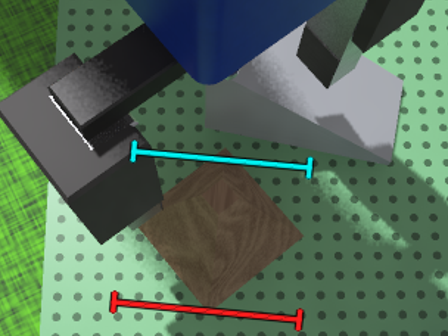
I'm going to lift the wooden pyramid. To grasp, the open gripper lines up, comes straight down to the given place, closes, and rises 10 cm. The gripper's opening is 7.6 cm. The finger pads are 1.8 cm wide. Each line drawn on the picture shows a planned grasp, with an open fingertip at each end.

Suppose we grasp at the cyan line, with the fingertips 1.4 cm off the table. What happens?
It slips out of the fingers as they lift.
